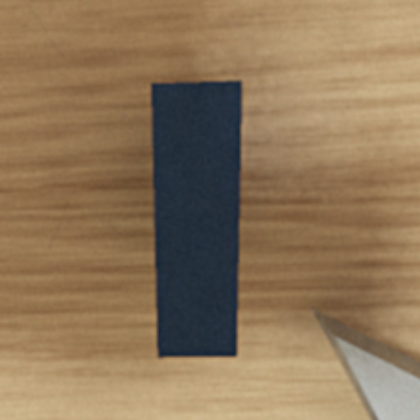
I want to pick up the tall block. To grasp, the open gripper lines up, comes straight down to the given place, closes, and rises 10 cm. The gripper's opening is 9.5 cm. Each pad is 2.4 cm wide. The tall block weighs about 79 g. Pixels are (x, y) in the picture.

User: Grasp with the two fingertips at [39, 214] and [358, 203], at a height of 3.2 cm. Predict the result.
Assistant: It's held firmly, and lifts cleanly.
